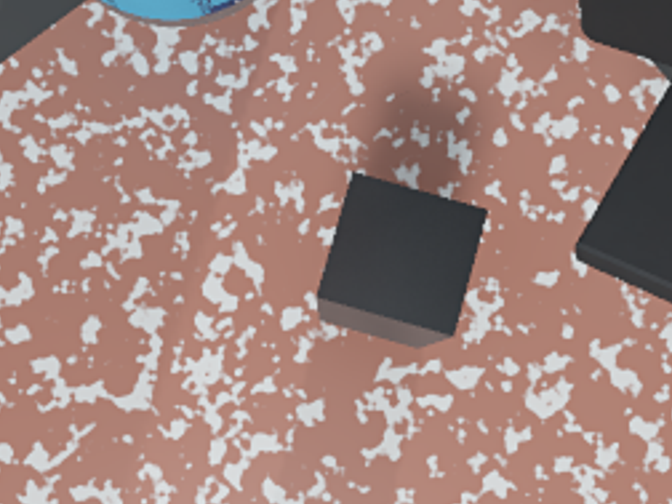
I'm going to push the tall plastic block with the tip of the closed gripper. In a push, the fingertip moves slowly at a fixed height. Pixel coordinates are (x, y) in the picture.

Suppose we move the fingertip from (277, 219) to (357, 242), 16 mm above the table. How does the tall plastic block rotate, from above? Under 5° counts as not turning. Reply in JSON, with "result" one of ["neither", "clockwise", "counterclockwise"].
{"result": "clockwise"}

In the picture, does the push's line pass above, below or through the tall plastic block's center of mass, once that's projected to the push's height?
Above it

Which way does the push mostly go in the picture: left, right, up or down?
right
